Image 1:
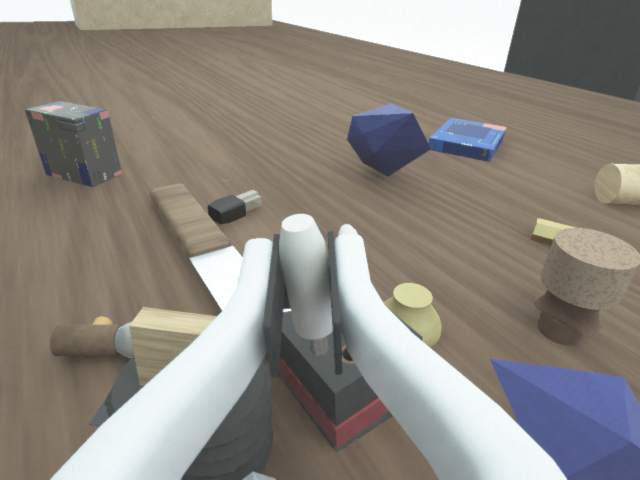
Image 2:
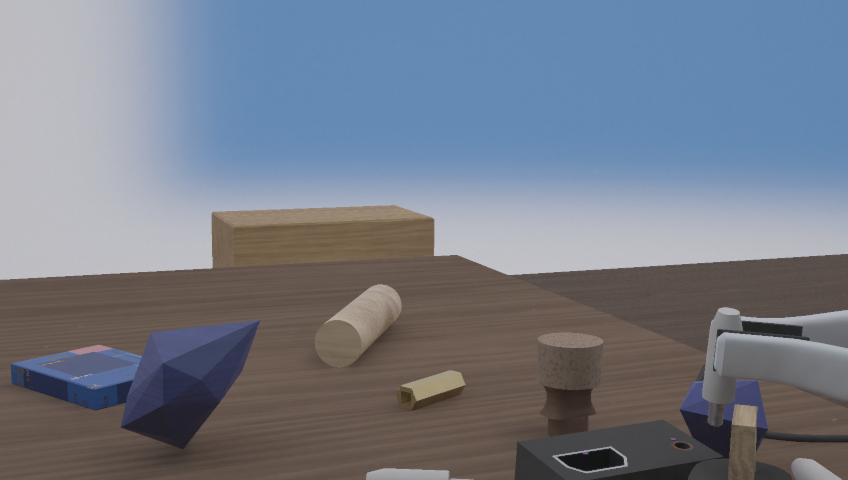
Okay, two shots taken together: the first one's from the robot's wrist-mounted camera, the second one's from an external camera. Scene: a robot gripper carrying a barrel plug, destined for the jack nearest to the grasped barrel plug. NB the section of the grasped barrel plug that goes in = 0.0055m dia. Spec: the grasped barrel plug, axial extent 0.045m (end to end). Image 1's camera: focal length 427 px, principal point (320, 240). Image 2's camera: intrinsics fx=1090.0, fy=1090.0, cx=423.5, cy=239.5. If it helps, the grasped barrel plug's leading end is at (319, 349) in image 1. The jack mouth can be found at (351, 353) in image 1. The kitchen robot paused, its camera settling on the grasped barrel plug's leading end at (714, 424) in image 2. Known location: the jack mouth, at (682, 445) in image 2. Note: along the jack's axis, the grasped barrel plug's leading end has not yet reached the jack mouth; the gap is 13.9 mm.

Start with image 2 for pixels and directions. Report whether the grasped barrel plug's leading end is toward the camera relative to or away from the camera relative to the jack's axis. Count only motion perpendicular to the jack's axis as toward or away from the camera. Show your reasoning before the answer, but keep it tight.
Image 2: tip at (714, 424), jack at (682, 445)
Image 1: tip at (319, 349), jack at (351, 353)
Let g be the gap along the axis, d the offset away from image 2's camera, and s the offset to the right in image 2
s ≈ 10.8 mm
In image 2 it looks 9.5 mm out along the axis: 0.92 g + 0.38 d - 0.01 s = 9.5
In image 1 it looks -9.2 mm across the axis (right is positive): 1.0 d - 0.05 s = -9.2
Solving: g = 14.0 mm, d = -8.7 mm
Answer: Toward
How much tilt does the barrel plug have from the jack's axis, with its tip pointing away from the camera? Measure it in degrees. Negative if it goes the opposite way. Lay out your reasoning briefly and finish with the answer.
If it were straight, the barrel plug would be seen about 69° from end-on
It's seen about 65° from end-on
Its rear end leans 69 - 65 = 4° toward the camera, so its tip points away from the camera
Answer: 4
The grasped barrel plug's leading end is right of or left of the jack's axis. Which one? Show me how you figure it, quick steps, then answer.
Tip at (714, 424), jack at (682, 445)
Gap along the axis ≈ 13.9 mm
Pushed straight in, it lands at (710, 459)
Its miss has a component of 29.8 px right
Scale that way ≈ 2.75 px/mm
Offset = 29.8 / 2.75 = 10.8 mm
Answer: Right
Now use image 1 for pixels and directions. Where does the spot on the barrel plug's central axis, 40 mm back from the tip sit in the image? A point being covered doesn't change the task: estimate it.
(300, 238)
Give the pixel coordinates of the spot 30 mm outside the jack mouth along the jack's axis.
(350, 285)
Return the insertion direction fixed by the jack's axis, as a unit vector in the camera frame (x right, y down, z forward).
[0.05, 0.82, 0.57]
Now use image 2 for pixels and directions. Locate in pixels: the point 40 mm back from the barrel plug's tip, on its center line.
(727, 323)
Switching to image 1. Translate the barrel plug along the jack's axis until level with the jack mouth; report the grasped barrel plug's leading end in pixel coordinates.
(321, 379)
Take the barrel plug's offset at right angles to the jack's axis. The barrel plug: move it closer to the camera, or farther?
Farther
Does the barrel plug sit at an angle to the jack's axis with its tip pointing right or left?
Right
